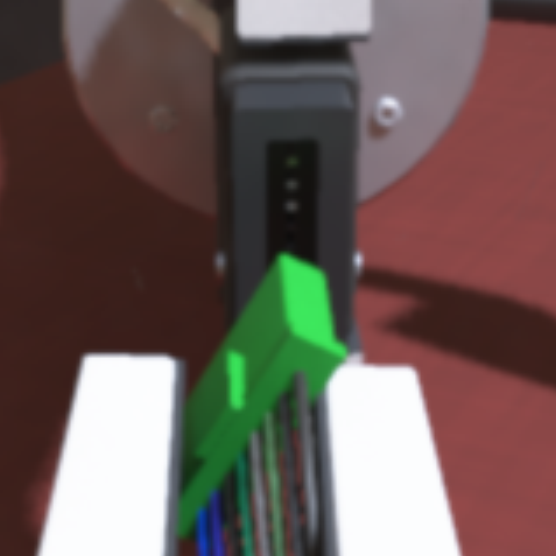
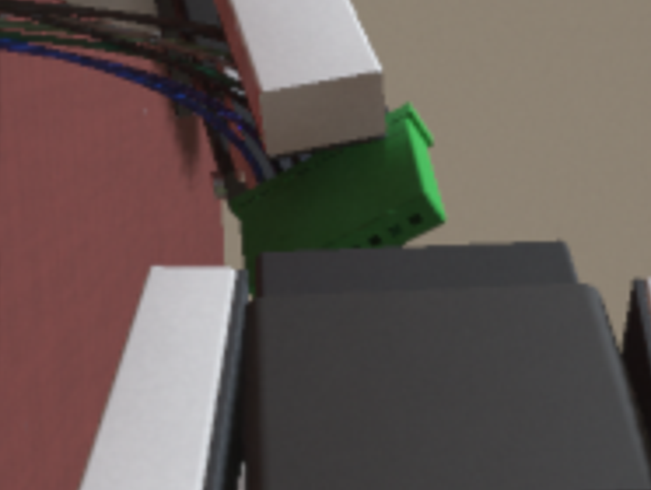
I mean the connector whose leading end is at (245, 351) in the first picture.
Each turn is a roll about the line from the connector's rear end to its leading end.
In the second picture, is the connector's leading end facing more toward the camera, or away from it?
toward
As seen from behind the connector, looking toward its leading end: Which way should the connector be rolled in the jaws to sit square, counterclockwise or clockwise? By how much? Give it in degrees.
26° counterclockwise
